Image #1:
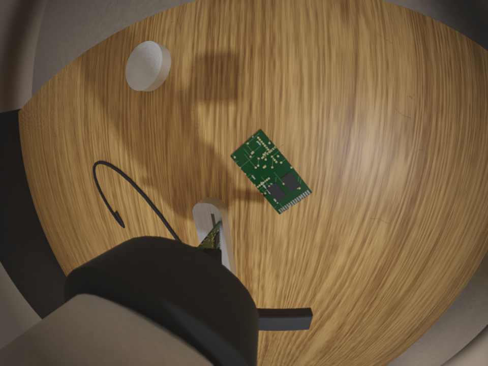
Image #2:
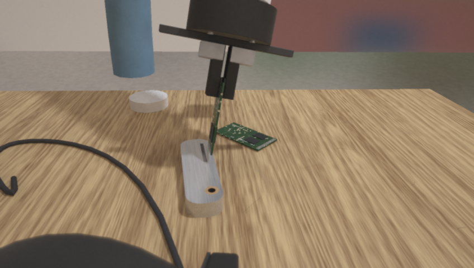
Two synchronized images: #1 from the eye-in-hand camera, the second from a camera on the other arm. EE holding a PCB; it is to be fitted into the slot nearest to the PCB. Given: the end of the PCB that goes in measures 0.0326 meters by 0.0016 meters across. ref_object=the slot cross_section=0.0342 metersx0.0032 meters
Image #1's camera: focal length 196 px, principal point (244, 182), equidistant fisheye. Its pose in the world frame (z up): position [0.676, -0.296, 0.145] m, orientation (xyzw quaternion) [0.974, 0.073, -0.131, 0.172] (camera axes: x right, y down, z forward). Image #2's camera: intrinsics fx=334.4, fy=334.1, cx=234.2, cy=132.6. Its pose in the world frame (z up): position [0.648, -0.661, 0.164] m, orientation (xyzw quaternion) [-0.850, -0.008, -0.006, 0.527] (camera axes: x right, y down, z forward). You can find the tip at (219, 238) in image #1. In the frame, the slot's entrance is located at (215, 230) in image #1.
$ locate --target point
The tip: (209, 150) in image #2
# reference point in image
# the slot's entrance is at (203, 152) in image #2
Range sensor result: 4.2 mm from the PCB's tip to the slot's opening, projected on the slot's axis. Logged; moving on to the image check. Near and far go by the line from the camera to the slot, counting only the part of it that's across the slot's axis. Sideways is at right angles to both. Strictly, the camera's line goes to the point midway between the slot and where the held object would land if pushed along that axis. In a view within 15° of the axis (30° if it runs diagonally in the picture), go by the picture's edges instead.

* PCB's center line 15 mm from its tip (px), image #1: (216, 245)
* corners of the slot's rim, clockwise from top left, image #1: (210, 213), (214, 213), (219, 246), (216, 246)
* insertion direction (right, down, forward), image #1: [0.28, -0.32, 0.91]
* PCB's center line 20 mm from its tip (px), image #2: (213, 128)
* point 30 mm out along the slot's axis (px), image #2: (202, 122)
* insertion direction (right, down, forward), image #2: [-0.02, 0.90, 0.44]
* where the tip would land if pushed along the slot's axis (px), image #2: (209, 154)
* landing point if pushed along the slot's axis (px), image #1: (221, 236)

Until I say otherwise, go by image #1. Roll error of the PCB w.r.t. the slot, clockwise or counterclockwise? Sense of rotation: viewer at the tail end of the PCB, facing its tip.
clockwise

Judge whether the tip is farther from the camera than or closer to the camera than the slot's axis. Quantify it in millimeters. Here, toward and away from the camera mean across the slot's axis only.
0.6 mm farther

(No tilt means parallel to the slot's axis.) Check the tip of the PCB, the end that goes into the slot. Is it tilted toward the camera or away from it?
Away from it

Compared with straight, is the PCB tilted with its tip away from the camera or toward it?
It's tilted with its tip away from the camera.

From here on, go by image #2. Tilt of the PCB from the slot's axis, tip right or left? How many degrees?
10.3° left

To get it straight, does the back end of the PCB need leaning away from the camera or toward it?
Toward the camera
